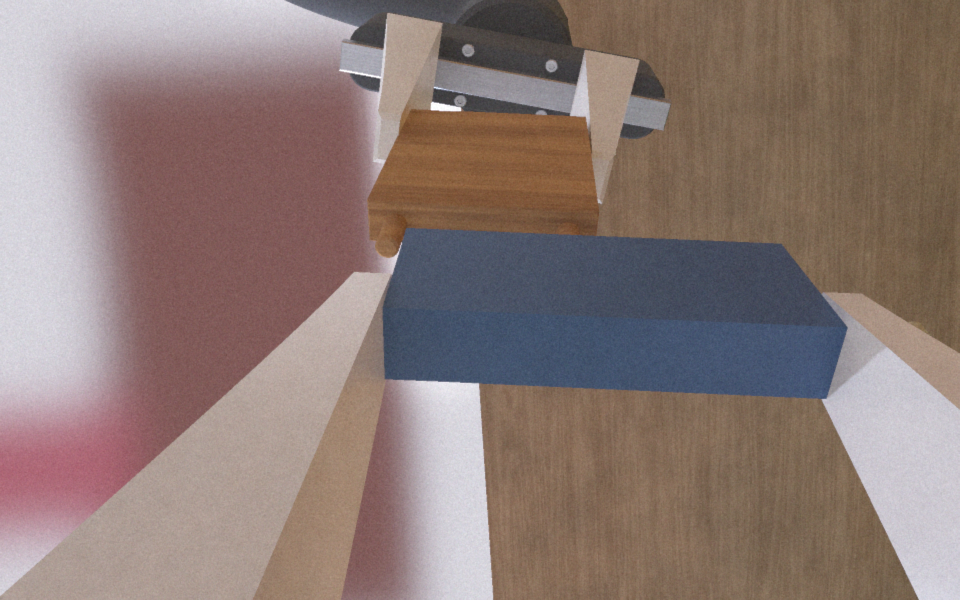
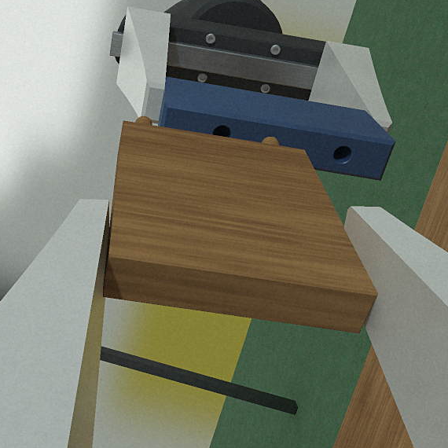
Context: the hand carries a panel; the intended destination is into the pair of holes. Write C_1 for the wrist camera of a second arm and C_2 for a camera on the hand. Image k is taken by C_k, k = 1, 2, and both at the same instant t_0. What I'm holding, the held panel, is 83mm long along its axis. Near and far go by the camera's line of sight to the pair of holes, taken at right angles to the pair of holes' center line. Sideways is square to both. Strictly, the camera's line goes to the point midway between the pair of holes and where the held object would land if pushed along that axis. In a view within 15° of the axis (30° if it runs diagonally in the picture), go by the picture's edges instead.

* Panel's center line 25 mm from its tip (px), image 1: (484, 206)
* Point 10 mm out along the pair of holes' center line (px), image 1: (595, 246)
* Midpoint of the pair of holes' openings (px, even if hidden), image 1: (600, 265)
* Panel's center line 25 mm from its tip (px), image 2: (213, 168)
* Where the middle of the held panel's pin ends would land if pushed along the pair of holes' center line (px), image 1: (476, 267)
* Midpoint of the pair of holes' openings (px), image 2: (282, 144)
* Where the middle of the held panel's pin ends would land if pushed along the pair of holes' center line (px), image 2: (205, 126)

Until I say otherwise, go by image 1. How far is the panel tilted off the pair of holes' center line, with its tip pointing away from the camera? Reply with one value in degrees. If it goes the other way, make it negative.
4

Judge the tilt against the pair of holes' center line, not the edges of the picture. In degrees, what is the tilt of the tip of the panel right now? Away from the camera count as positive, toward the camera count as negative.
+4°
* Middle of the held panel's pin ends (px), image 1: (477, 253)
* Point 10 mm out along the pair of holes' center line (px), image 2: (287, 155)
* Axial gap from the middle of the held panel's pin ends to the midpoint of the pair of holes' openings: 7.6 mm

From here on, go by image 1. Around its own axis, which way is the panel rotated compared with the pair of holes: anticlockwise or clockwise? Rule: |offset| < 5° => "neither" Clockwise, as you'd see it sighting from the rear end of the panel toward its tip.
neither

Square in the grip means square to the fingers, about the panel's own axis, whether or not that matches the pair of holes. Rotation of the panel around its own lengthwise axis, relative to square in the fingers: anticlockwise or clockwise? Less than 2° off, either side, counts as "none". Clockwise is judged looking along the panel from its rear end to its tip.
Clockwise
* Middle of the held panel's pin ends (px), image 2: (206, 133)

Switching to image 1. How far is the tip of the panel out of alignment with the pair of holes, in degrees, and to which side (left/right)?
3 degrees, left

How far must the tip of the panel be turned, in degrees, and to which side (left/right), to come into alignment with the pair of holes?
3 degrees, right

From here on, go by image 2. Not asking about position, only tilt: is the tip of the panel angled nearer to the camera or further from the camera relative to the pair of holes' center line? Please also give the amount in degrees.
5° nearer

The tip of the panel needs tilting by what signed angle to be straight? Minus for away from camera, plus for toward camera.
-5°
